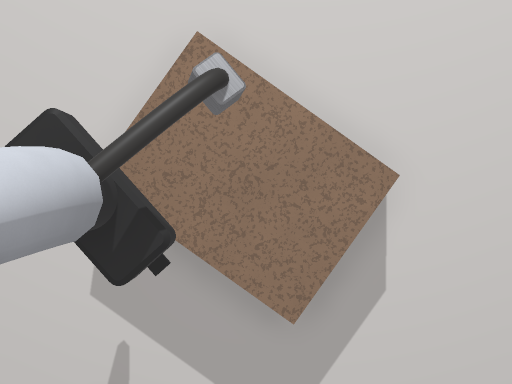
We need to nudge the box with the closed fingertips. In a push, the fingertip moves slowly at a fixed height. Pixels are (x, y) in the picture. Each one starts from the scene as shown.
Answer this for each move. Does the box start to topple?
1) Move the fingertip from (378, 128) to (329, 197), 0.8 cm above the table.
No
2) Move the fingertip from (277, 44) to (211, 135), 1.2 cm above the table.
No
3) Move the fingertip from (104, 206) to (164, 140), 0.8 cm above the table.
No
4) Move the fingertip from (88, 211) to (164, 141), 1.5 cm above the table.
No
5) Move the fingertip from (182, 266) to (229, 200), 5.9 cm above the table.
No
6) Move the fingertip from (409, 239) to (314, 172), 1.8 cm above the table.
No
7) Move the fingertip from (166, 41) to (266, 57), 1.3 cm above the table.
No
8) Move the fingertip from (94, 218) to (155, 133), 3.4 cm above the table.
No
